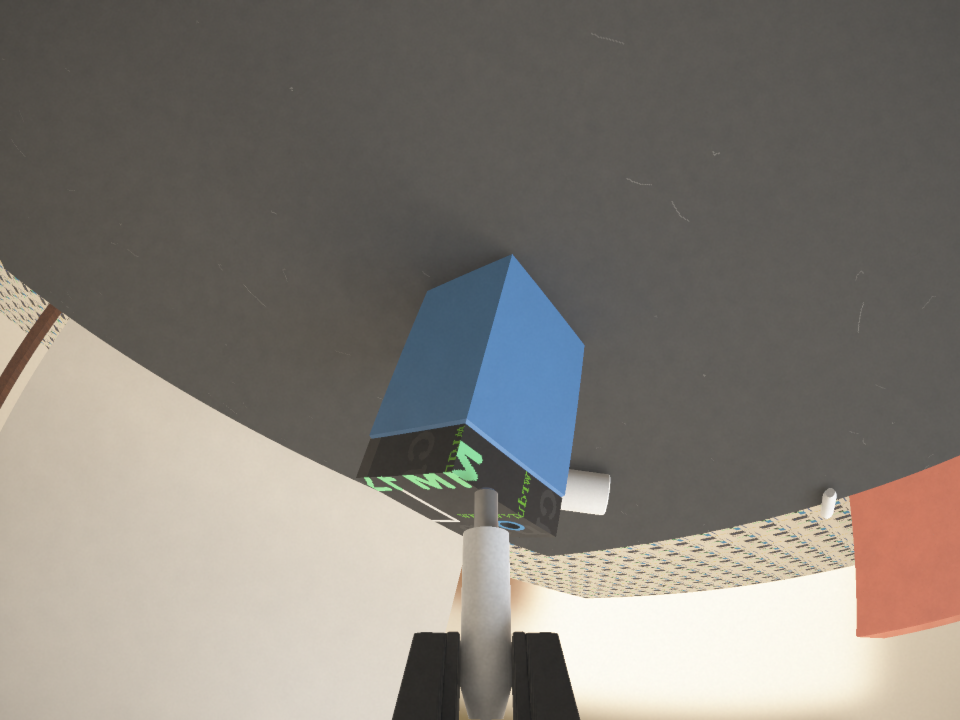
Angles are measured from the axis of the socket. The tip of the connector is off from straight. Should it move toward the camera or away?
toward

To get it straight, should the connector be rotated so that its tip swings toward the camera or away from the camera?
Toward the camera

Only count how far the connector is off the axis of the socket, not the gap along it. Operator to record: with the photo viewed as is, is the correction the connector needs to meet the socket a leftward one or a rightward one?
Rightward

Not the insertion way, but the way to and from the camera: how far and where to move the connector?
33 mm farther from the camera

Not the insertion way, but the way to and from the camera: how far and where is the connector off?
33 mm too close to the camera

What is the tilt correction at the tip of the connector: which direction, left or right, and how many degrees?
Right, 12.1°
